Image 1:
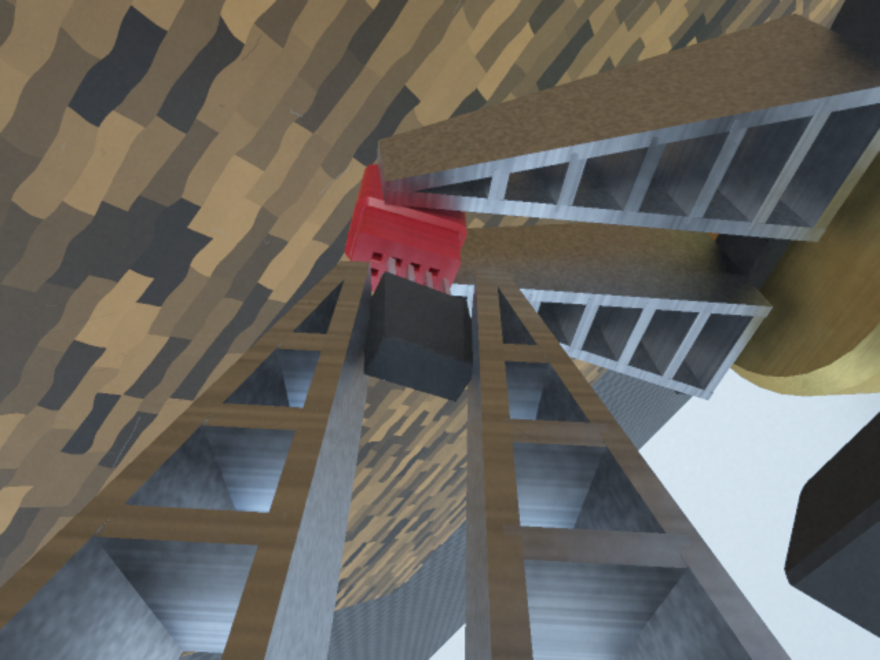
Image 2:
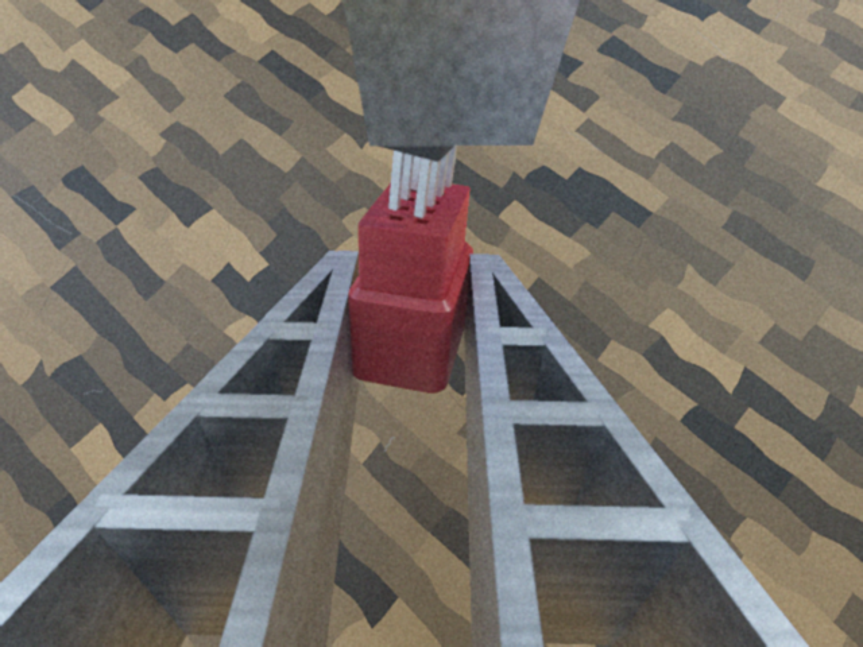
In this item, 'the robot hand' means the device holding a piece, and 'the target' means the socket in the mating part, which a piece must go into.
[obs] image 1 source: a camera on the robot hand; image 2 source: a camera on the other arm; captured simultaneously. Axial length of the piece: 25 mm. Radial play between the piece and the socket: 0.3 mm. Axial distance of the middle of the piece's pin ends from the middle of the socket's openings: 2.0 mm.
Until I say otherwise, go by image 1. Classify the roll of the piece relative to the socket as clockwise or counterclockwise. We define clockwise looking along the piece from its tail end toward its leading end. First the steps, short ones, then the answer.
Across its leading end, its midline runs from [384, 267] to [443, 289]
Matched to the socket, that would run from [383, 270] to [444, 285]
So it's rolled about 8° clockwise
=> Clockwise

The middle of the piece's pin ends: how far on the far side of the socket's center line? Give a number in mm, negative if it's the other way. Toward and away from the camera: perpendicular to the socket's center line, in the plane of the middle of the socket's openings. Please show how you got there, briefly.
Image 1: leading end at [414, 278], socket at [402, 272]
Image 2: leading end at [421, 196], socket at [418, 204]
Let g be the gap along the axis, d the offset away from image 1's camera, and s the offset to the right in image 1
s ≈ 2.2 mm
In image 1 it looks 0.8 mm out along the axis: 0.57 g + 0.82 d - 0.01 s = 0.8
In image 2 it looks 1.1 mm out along the axis: 0.93 g - 0.01 d - 0.38 s = 1.1
Solving: g = 2.1 mm, d = -0.4 mm
=> -0.4

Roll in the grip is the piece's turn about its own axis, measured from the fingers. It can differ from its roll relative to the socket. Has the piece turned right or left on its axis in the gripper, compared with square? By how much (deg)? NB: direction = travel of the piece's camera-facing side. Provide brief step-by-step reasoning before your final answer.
Across its leading end, its midline runs from [384, 267] to [443, 289]
Square in the fingers, that would run from [382, 278] to [446, 278]
So it's rolled about 24° right
=> Right, 24°

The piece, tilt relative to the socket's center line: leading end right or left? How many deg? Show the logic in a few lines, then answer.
Leading end at [414, 278]
20 mm back along its center line: [420, 348]
If it were straight, that would be at [410, 354]
The difference has a component of 9.7 px right
At about 6.58 px/mm, that's 9.7 / 6.58 = 1.5 mm
Its tail end leans asin(1.5 / 20) = 4° that way, so its leading end points left
=> Left, 4°

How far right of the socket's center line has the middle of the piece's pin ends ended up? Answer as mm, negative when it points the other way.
2.2

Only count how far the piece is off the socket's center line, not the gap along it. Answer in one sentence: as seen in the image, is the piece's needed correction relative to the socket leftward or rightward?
Its needed correction is leftward.

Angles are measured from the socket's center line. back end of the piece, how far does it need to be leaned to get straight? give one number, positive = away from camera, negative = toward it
+4°

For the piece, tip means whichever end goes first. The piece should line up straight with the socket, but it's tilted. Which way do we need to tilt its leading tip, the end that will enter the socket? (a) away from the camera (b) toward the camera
b
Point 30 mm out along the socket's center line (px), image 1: [393, 394]
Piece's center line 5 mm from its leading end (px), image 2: [426, 160]
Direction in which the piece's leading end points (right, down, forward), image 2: [-0.12, 0.78, 0.62]
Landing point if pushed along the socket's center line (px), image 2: [421, 210]
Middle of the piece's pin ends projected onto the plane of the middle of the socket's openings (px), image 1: [414, 271]

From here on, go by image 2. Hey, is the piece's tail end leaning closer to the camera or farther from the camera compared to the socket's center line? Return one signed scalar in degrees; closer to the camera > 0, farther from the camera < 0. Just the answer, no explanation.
4

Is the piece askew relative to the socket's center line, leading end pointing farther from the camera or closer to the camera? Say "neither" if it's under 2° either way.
Farther

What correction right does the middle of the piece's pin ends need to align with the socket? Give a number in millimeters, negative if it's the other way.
-0.4
